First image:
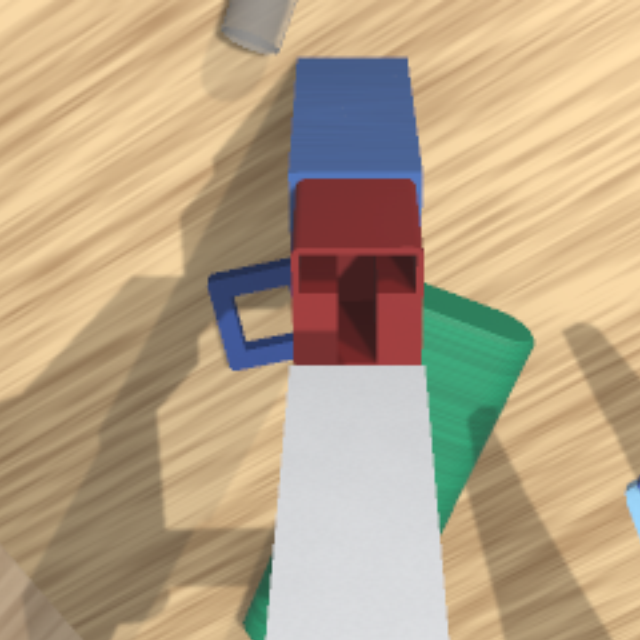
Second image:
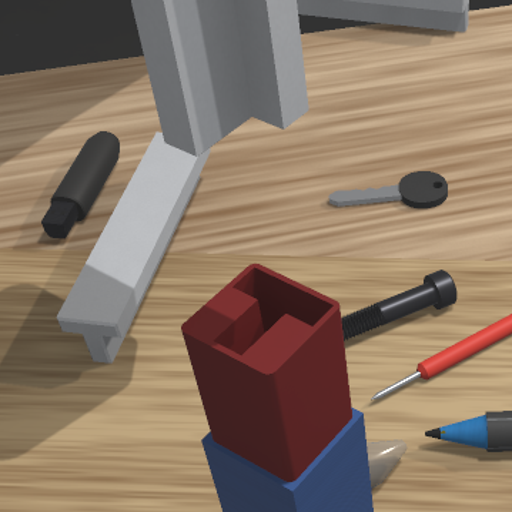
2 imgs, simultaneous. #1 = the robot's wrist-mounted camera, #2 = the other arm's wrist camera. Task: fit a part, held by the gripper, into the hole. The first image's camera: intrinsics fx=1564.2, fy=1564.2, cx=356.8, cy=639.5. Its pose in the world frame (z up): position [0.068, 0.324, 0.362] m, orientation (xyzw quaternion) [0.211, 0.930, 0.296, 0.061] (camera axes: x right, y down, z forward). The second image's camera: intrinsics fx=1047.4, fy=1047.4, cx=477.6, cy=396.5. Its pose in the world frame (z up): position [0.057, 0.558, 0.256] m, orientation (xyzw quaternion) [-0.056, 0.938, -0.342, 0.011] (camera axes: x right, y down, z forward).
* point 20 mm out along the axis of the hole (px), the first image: (359, 360)

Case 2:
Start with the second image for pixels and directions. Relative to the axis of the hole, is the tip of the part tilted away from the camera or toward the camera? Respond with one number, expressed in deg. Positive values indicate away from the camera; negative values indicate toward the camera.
-1
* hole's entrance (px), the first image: (357, 310)
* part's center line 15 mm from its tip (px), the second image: (207, 37)
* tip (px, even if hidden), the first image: (357, 424)
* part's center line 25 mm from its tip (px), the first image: (357, 506)
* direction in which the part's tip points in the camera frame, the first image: [0.00, -0.56, 0.83]

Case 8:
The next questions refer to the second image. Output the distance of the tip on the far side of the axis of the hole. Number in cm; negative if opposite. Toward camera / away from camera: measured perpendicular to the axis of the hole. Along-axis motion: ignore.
0.08

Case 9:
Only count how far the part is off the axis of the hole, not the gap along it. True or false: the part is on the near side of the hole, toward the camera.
False
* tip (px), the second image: (223, 123)
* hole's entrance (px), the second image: (261, 316)
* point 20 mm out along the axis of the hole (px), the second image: (245, 236)
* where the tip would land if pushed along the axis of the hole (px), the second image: (261, 313)
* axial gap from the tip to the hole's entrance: 4.31 cm

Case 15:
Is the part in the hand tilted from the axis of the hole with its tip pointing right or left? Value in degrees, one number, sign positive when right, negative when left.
-1
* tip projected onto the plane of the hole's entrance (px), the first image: (354, 307)
